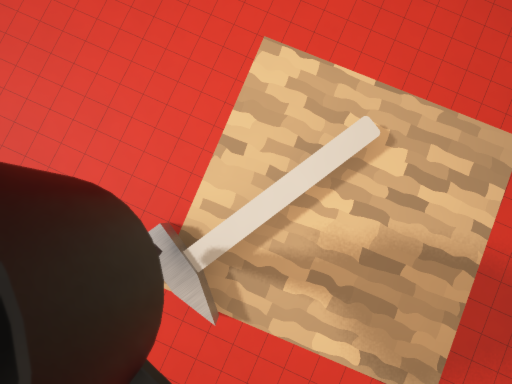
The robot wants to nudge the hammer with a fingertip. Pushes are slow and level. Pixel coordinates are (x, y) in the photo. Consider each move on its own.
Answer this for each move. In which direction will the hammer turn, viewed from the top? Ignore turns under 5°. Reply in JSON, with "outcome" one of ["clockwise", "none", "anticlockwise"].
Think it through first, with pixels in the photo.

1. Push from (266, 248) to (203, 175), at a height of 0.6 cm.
Center of mass: (191, 257)
Looking along the push, its line passes 5.2 cm right of the center of mass.
Pushing on the right turns it counterclockwise.
Answer: {"outcome": "anticlockwise"}

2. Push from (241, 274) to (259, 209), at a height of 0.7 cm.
Center of mass: (191, 257)
Looking along the push, its line passes 4.4 cm right of the center of mass.
Pushing on the right turns it counterclockwise.
Answer: {"outcome": "anticlockwise"}

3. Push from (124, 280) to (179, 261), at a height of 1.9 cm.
Center of mass: (191, 257)
The line of the push goes through the center of mass.
That leaves almost no lever to turn it.
Answer: {"outcome": "none"}
